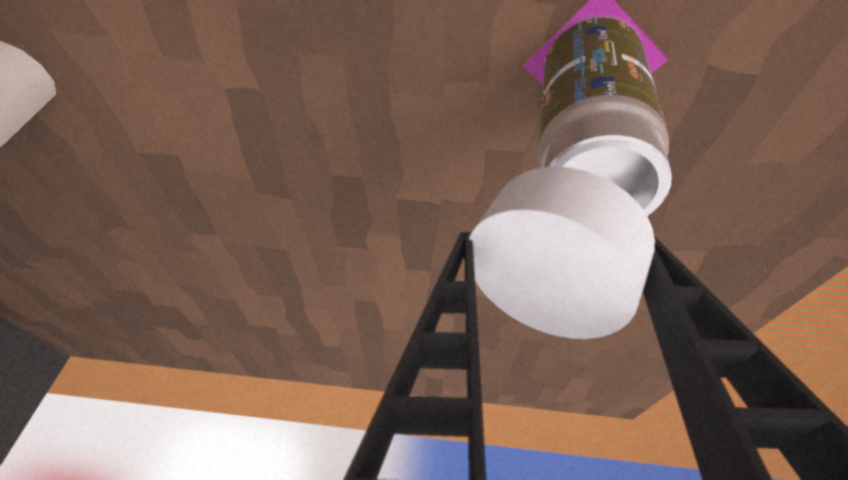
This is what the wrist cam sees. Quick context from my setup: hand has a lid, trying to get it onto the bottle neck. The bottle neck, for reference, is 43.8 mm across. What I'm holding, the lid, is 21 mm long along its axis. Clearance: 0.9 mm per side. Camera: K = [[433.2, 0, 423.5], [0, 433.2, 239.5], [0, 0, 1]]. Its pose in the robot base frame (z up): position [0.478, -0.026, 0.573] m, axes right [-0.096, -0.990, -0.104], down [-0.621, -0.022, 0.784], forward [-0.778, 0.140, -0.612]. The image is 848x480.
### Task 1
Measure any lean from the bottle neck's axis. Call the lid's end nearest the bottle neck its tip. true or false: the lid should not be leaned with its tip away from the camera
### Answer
true
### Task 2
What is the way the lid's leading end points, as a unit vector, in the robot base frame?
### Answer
[-0.12, -0.40, -0.91]
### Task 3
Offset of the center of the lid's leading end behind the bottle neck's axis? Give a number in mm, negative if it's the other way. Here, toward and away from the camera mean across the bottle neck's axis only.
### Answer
-8.7
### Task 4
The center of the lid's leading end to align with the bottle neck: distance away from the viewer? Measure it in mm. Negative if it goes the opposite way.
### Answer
8.7
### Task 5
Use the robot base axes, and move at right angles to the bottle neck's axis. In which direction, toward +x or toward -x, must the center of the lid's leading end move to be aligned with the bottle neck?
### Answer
-x
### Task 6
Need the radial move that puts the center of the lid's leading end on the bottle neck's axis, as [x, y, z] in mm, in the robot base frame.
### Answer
[-5.9, -13.6, 2.0]
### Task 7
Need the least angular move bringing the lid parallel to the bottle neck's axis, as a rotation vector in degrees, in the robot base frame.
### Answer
[17, -2, -2]
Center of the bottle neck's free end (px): (603, 188)
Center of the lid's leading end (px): (567, 233)
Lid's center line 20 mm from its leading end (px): (545, 277)
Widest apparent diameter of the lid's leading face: 165 px
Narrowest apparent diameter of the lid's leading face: 117 px
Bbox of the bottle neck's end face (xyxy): [544, 139, 668, 229]
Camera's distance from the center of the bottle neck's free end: 17.2 cm
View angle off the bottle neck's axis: 39°
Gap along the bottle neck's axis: 31.3 mm
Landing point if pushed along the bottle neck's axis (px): (566, 172)
